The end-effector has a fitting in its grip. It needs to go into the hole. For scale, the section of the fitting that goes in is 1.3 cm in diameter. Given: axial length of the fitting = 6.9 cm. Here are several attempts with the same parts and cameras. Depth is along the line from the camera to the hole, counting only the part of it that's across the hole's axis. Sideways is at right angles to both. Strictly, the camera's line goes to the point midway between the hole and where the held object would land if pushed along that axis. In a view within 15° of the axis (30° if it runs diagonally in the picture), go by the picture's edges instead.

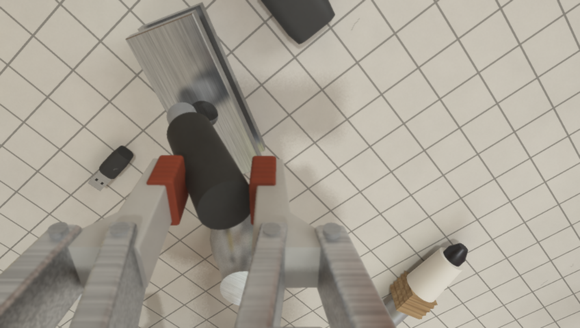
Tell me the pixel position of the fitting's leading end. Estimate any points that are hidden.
(181, 115)
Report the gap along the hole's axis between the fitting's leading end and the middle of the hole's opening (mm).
8 mm

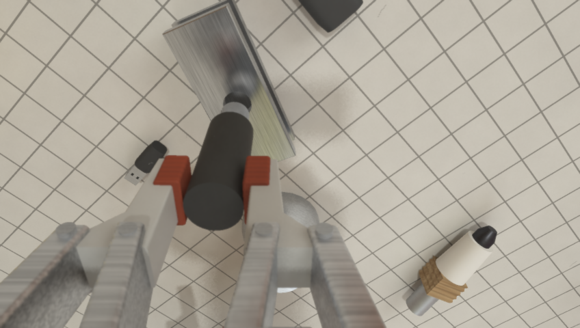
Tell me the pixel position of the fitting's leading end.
(235, 114)
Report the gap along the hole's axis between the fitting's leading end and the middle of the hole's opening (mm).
11 mm

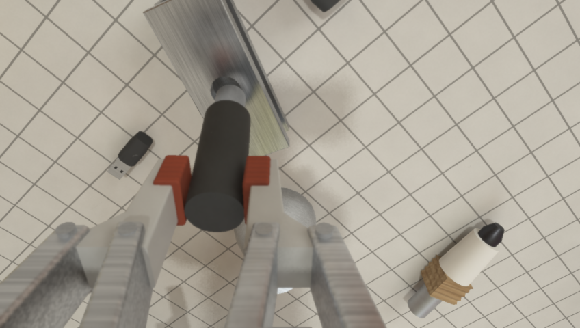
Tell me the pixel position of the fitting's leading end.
(230, 97)
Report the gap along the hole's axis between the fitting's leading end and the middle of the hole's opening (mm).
1 mm

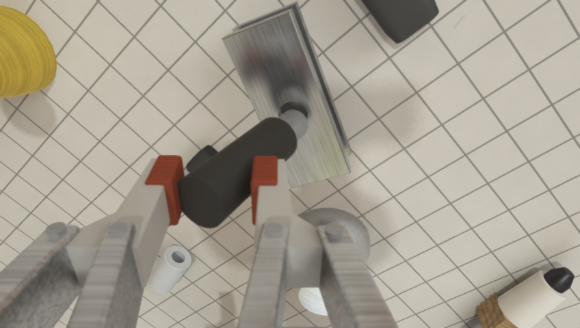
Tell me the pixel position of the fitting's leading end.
(295, 122)
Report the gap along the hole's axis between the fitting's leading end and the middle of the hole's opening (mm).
5 mm

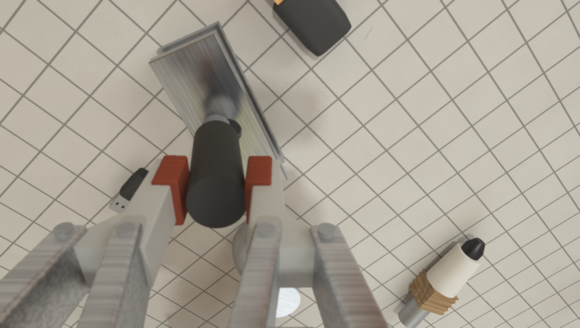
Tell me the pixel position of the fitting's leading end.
(216, 127)
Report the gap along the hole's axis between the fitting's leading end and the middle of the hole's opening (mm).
1 mm

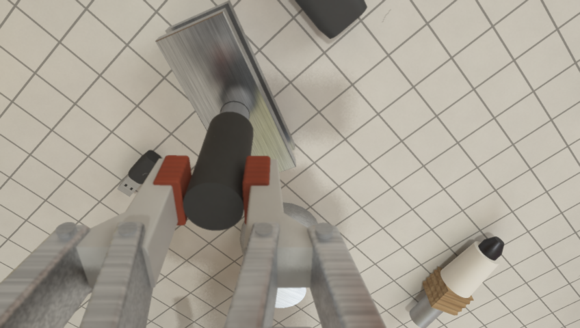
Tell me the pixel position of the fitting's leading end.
(235, 114)
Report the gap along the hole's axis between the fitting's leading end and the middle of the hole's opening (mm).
0 mm
